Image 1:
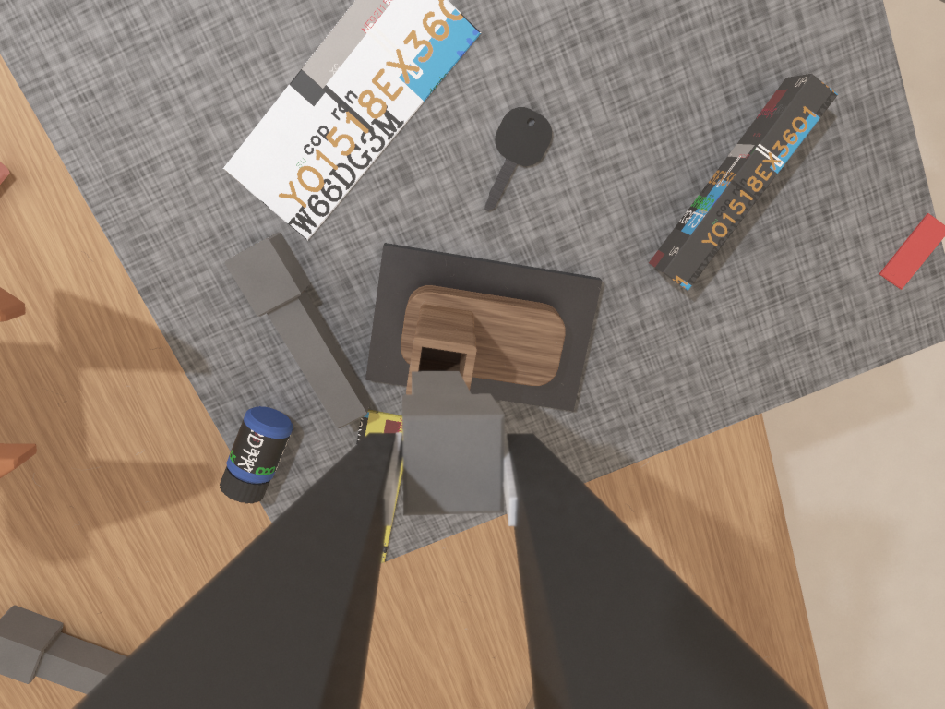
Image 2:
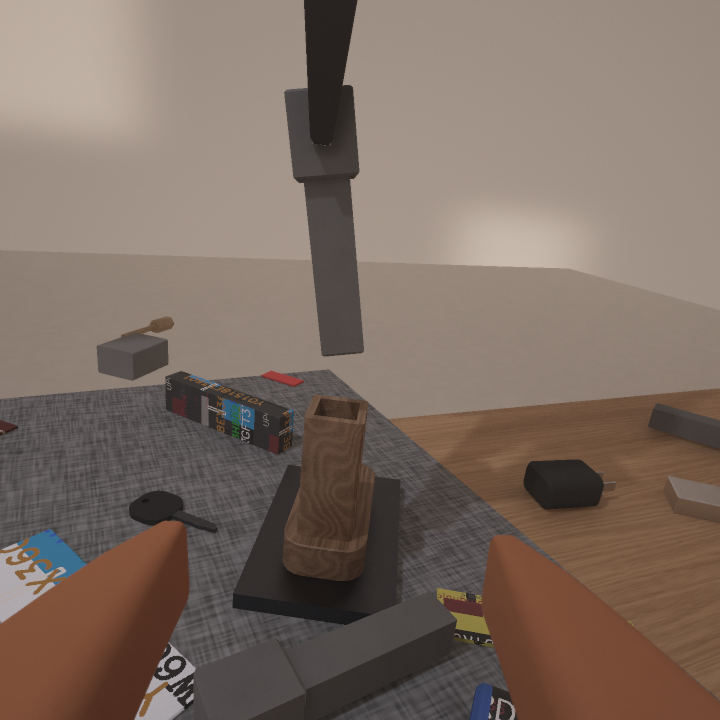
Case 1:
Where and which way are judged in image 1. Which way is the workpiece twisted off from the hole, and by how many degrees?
Counterclockwise, 9°
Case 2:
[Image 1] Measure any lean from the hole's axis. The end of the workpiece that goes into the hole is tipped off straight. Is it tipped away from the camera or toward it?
away
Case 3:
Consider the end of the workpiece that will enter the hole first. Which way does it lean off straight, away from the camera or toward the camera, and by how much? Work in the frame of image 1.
Away from the camera, 10°
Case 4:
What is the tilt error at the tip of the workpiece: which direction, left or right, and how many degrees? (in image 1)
Left, 4°
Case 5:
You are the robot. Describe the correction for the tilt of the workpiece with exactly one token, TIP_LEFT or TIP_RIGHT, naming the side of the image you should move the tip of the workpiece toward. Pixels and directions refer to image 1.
TIP_RIGHT
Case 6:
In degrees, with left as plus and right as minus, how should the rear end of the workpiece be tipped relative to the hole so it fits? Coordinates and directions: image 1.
+4°
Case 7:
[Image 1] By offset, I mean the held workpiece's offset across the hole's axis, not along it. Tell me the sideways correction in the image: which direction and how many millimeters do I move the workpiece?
Right, 1.6 mm
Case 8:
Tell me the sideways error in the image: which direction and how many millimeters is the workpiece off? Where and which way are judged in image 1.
Left, 1.6 mm
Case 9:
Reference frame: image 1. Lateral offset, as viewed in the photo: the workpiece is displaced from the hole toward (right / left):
Left
